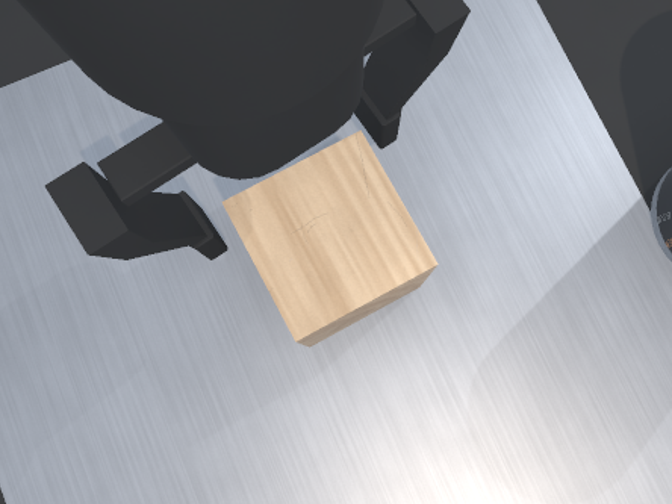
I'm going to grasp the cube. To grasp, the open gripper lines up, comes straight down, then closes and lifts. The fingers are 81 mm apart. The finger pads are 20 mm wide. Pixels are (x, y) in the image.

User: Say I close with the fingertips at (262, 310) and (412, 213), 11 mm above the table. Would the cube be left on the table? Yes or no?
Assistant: No
